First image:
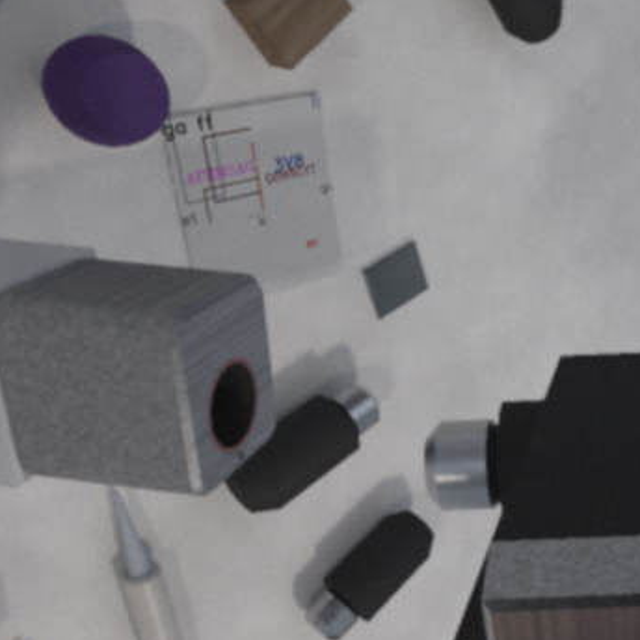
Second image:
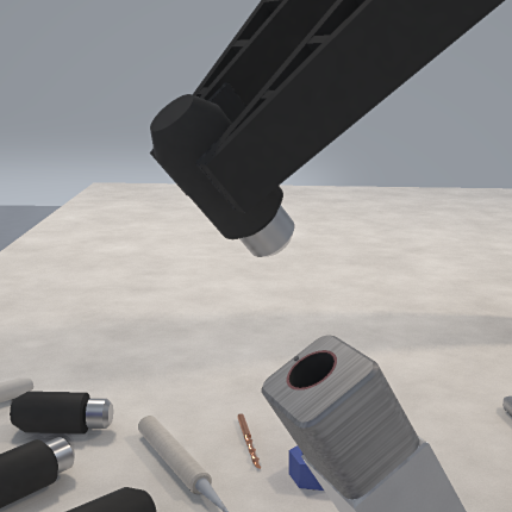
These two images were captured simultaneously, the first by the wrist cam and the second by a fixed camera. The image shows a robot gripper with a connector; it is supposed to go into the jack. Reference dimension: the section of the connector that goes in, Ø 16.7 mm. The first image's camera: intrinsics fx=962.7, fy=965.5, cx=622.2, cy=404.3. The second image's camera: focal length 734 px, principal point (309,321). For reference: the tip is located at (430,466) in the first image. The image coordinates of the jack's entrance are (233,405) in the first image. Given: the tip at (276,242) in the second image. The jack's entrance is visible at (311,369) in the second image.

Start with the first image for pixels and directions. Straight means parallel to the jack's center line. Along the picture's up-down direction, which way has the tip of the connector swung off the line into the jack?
Downward

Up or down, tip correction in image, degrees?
Up 9°

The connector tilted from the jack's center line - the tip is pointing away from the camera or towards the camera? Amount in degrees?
6° towards

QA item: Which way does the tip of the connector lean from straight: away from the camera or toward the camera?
The tip leans 6° toward the camera.

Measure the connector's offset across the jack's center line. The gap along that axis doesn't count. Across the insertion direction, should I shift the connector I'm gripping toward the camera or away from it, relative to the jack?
I should shift it away from the camera.
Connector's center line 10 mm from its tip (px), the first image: (484,464)
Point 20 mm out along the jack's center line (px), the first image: (328,416)
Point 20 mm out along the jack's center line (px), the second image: (284,326)
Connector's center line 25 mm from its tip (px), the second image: (230,185)
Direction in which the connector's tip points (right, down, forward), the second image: [0.52, 0.61, 0.60]
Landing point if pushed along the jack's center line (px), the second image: (337,346)
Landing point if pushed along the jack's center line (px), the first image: (201,438)

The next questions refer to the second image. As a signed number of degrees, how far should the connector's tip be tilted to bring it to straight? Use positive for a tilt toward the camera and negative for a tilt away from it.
+7°
